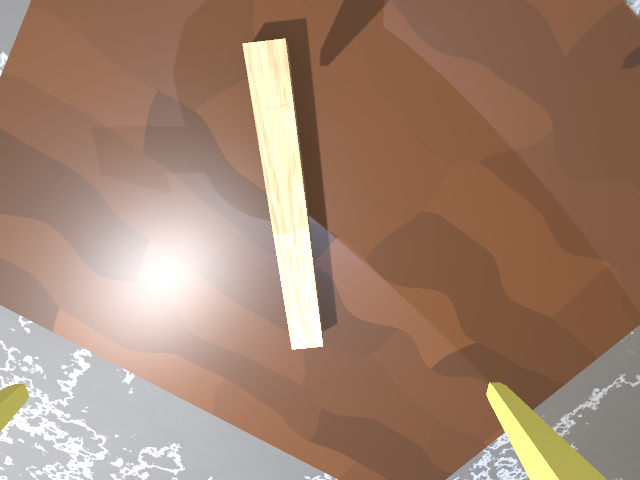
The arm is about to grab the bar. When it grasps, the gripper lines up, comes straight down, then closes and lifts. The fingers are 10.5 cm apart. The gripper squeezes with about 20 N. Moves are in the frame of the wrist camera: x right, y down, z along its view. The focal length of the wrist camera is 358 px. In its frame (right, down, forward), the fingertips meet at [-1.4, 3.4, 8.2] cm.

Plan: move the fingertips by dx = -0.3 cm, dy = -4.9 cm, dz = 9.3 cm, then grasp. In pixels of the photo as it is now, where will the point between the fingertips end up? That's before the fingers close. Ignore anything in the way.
[285, 209]

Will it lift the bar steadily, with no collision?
Yes.

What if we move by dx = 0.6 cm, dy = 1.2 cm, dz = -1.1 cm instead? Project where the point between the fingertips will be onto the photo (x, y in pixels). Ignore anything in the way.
[281, 472]

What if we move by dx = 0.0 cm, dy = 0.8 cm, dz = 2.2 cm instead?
[272, 384]

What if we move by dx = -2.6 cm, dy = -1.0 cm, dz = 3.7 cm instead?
[199, 312]
